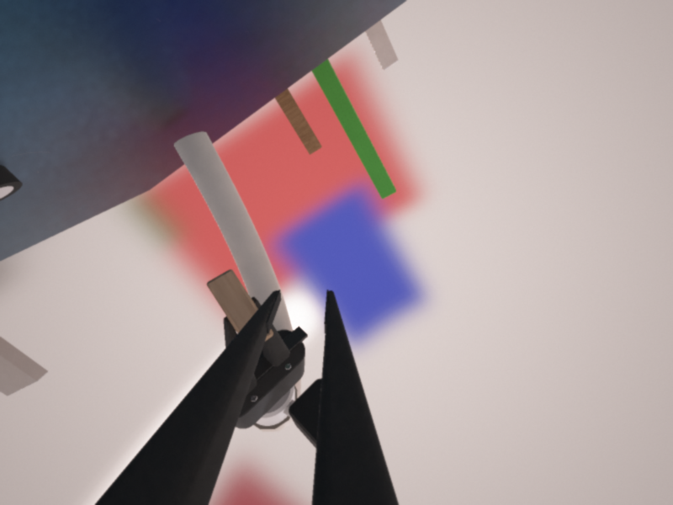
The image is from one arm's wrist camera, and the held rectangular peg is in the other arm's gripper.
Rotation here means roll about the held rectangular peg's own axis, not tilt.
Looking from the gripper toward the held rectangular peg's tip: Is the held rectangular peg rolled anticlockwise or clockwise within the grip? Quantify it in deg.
anticlockwise, 4 degrees
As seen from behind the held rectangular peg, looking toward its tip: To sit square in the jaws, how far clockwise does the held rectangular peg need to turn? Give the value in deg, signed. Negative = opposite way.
4
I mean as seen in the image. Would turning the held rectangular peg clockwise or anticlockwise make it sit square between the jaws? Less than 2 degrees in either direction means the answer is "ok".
anticlockwise
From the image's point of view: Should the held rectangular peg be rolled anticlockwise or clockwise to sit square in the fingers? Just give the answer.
anticlockwise
